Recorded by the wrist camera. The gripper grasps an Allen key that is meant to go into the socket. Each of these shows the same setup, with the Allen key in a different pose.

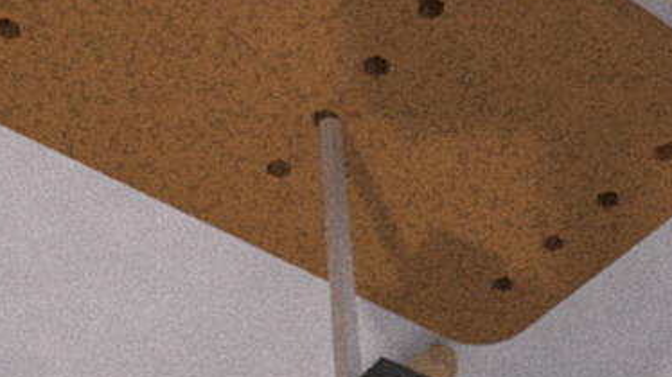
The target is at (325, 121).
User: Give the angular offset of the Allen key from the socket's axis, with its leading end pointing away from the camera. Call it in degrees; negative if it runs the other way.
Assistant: -6.7
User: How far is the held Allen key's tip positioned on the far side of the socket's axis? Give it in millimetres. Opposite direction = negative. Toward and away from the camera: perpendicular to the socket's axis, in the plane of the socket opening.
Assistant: -1
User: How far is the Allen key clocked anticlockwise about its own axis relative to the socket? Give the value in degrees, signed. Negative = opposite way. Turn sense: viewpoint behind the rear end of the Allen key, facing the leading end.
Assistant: +4.0
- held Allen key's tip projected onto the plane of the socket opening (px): (330, 115)

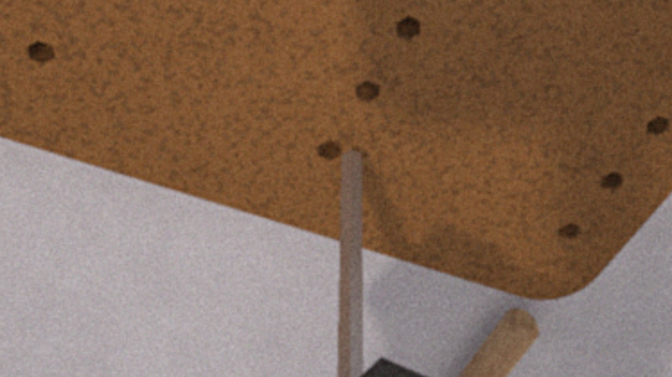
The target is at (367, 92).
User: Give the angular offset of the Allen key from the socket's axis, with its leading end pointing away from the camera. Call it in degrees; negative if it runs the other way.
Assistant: +0.7
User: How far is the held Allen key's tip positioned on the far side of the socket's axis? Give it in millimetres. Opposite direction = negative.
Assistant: +9
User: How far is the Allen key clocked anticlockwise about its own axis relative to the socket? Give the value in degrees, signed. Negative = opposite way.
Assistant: -1.5
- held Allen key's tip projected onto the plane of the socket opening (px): (350, 143)

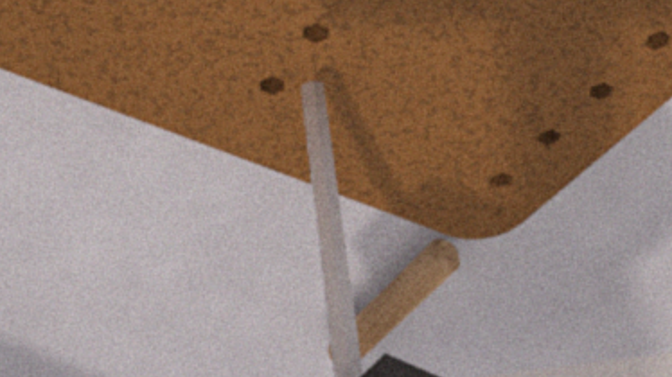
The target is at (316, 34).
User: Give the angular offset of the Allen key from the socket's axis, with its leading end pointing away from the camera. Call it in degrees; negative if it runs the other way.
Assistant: -12.8
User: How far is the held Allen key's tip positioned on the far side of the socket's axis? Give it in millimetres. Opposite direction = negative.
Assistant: +1
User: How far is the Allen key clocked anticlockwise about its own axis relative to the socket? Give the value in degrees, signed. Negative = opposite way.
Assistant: 0.0
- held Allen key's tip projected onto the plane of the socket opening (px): (311, 40)

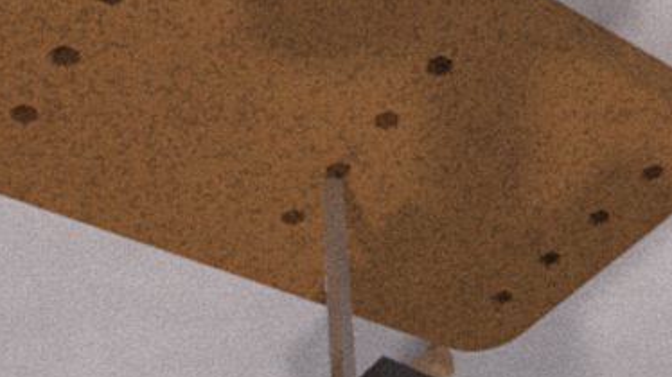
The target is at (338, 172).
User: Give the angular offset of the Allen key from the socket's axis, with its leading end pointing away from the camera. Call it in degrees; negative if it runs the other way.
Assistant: +11.6
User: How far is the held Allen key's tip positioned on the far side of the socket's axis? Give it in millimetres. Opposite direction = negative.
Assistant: 0
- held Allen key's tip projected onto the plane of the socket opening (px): (331, 174)
